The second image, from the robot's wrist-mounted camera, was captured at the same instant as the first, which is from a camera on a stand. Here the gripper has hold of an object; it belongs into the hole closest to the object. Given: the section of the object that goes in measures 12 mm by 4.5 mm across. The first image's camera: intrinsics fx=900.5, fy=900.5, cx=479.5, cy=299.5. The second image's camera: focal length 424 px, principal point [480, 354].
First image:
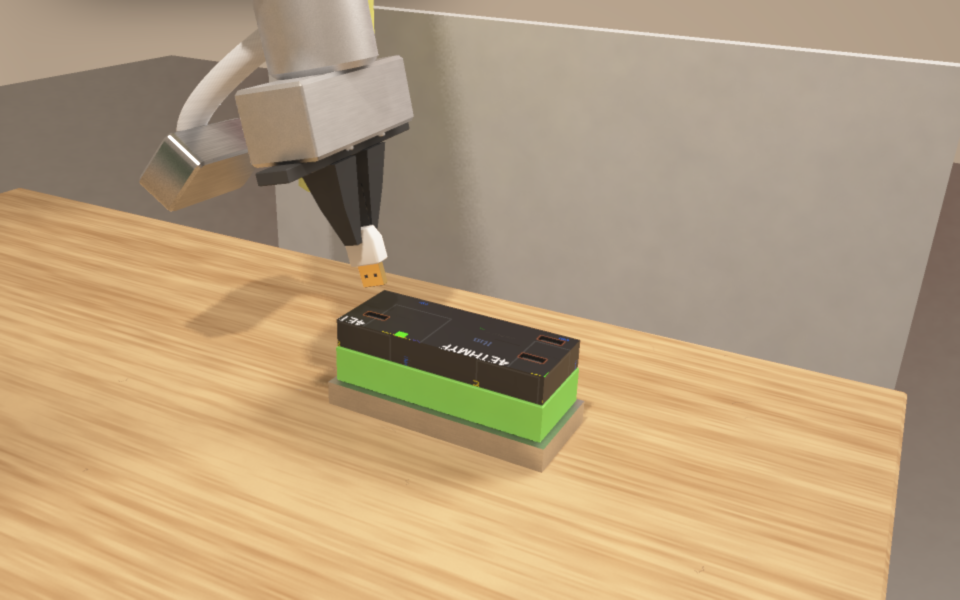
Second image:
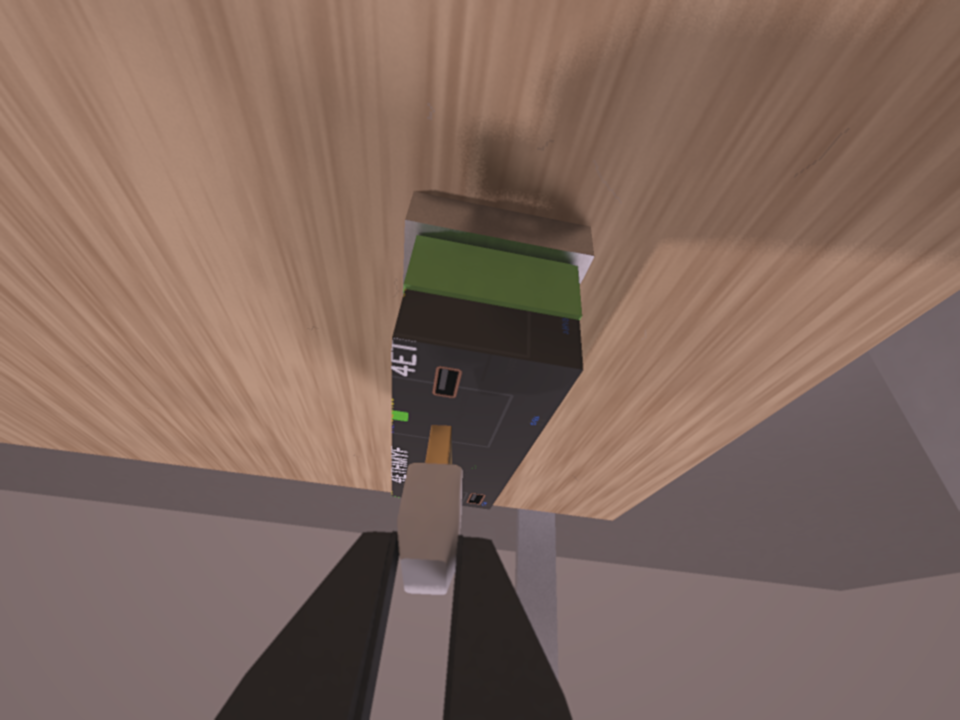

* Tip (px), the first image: [375, 285]
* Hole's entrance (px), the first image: [376, 315]
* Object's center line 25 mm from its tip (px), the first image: [362, 237]
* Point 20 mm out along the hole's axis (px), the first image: [376, 279]
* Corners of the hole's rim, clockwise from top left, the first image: [363, 314], [368, 311], [389, 316], [384, 320]
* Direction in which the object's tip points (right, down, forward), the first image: [0.23, 0.93, 0.27]
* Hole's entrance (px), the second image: [446, 382]
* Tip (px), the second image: [442, 443]
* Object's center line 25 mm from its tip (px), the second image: [428, 550]
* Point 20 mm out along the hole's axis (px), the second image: [435, 458]
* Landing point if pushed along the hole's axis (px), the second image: [451, 381]
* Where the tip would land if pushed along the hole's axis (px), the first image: [376, 314]
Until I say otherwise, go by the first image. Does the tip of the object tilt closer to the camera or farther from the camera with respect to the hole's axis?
Closer
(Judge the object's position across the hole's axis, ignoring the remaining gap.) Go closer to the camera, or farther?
Closer.
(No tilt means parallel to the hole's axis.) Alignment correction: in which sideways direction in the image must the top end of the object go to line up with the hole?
Right
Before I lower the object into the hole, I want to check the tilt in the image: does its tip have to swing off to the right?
No
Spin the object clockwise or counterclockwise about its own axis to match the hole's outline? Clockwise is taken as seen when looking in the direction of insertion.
Clockwise
